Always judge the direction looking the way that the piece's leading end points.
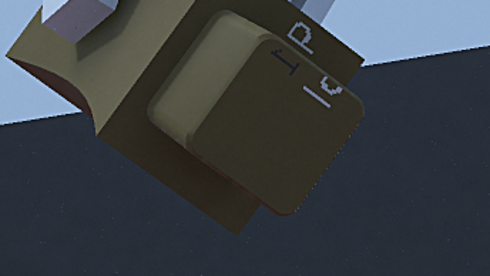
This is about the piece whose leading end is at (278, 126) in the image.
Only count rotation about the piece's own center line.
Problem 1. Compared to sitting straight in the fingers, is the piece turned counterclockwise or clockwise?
counterclockwise
